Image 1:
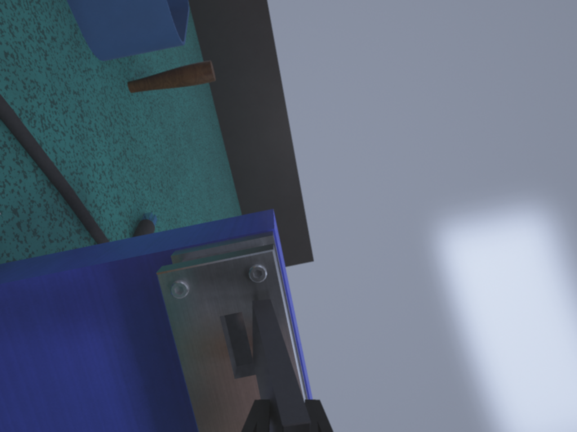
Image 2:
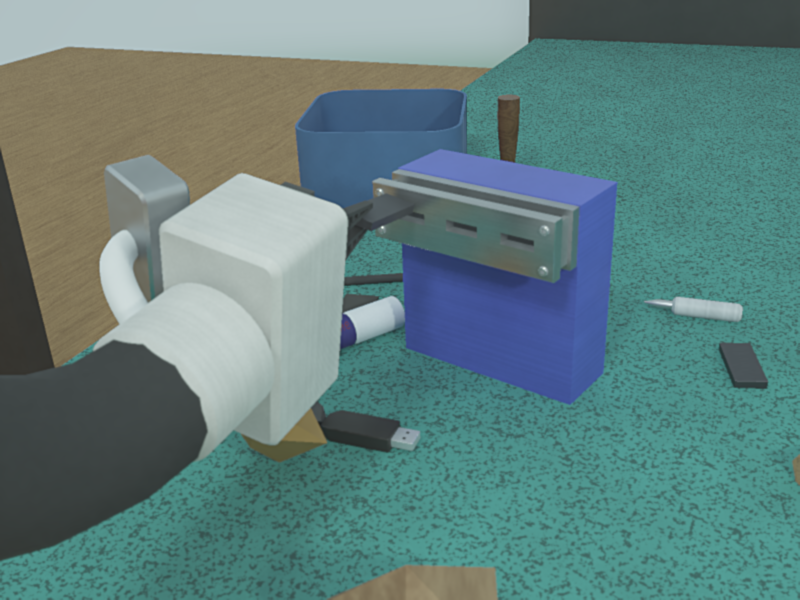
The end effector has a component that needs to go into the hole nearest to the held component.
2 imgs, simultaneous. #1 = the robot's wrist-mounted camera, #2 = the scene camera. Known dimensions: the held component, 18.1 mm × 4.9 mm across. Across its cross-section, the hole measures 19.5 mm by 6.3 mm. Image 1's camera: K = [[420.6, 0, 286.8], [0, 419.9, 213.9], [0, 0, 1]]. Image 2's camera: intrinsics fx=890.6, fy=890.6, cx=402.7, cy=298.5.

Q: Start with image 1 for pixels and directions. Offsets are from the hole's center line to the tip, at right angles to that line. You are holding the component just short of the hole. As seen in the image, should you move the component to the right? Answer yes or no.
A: No
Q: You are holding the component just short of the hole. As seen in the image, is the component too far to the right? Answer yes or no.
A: Yes
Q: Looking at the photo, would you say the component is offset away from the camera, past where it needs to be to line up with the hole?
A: No
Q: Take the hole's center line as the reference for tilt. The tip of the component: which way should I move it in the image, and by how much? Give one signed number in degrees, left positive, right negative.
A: -10°
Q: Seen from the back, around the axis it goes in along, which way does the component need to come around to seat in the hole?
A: Counterclockwise
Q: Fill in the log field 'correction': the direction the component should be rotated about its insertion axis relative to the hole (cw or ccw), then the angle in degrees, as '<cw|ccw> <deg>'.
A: ccw 11
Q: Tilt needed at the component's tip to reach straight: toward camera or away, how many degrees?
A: Away, 6°
